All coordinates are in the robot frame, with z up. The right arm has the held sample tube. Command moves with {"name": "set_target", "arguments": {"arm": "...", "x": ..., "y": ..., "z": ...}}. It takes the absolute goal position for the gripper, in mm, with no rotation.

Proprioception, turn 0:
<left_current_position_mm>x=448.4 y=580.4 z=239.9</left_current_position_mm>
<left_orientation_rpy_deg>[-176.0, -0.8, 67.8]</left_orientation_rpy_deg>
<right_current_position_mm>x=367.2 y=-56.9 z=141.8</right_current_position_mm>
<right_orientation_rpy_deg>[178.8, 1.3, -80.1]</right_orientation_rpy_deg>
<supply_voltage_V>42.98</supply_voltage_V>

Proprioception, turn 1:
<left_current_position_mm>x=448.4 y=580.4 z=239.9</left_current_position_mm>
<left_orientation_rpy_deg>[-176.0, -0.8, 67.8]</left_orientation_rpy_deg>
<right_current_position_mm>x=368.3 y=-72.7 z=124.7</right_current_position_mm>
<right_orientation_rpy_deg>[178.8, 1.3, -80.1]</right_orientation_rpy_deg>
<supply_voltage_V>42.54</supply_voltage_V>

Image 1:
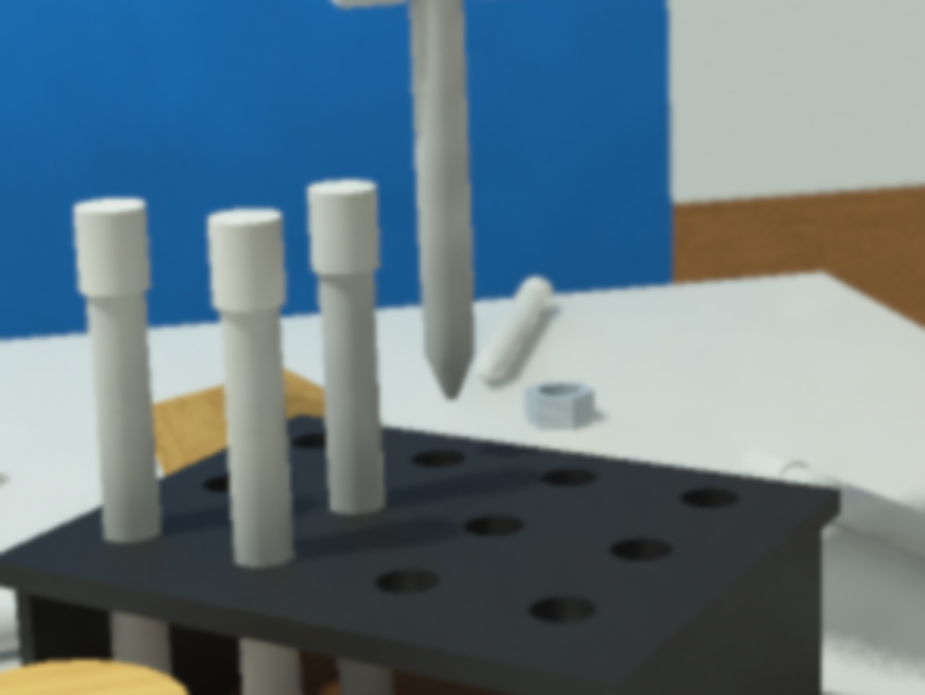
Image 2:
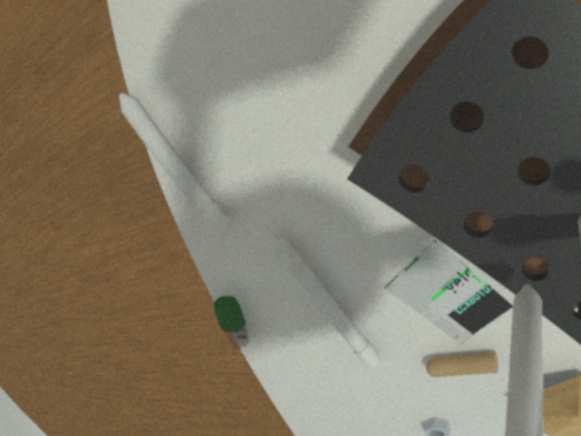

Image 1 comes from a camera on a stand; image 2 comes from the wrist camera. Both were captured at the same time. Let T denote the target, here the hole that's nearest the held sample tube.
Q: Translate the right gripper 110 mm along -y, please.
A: {"name": "set_target", "arguments": {"arm": "right", "x": 368.3, "y": -182.7, "z": 124.7}}

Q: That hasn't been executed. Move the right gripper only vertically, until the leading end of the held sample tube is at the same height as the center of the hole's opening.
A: {"name": "set_target", "arguments": {"arm": "right", "x": 368.3, "y": -72.7, "z": 114.1}}
